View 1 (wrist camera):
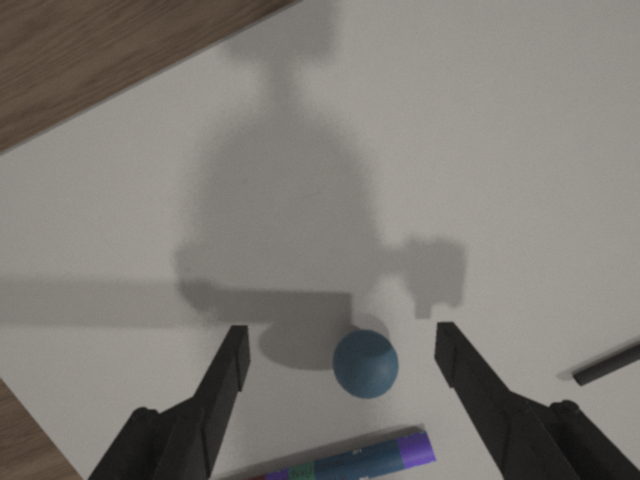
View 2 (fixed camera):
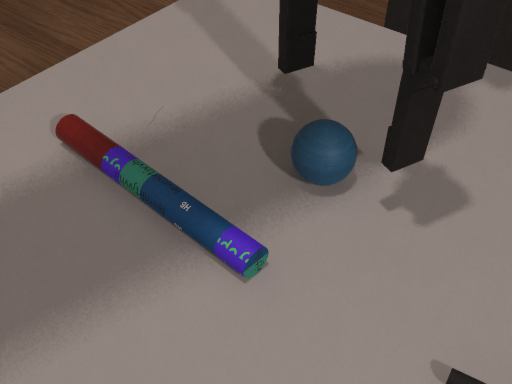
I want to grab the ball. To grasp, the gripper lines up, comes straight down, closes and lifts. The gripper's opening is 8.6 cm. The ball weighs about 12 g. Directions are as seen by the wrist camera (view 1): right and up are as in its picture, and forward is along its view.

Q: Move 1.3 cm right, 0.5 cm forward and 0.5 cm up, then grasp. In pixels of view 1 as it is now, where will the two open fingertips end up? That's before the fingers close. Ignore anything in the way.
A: (278, 330) and (458, 327)

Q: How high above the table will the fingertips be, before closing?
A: 2.2 cm

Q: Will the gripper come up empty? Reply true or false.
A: true

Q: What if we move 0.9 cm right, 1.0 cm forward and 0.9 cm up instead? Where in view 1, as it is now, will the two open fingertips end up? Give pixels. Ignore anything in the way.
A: (272, 320) and (447, 317)

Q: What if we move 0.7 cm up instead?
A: (249, 327) and (435, 324)

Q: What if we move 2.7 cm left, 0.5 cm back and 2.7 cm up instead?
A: (186, 286) and (377, 283)

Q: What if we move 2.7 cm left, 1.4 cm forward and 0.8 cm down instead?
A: (200, 351) and (371, 348)

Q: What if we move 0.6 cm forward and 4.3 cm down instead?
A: (252, 428) and (431, 425)

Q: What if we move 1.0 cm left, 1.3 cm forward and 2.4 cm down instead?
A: (234, 383) and (407, 380)
